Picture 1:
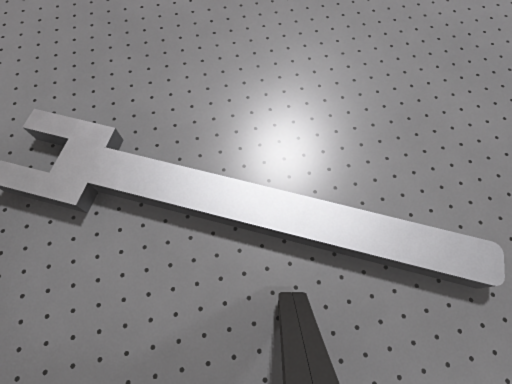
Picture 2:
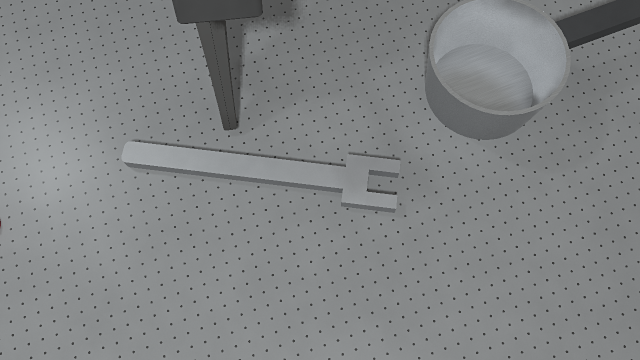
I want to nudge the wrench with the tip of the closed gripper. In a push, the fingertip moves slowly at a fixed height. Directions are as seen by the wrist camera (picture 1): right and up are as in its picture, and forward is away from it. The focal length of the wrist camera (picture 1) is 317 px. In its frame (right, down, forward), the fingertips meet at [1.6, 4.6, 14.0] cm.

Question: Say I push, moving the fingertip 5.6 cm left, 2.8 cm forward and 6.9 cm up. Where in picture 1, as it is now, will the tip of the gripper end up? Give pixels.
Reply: [180, 149]

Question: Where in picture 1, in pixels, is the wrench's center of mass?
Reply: [220, 199]

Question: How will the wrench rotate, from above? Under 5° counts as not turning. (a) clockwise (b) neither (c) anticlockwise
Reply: b

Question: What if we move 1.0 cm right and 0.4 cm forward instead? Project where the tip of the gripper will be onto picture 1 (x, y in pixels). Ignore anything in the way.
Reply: [313, 293]

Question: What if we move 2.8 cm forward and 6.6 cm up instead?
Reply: [285, 154]

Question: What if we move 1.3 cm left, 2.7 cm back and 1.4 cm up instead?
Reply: [264, 283]
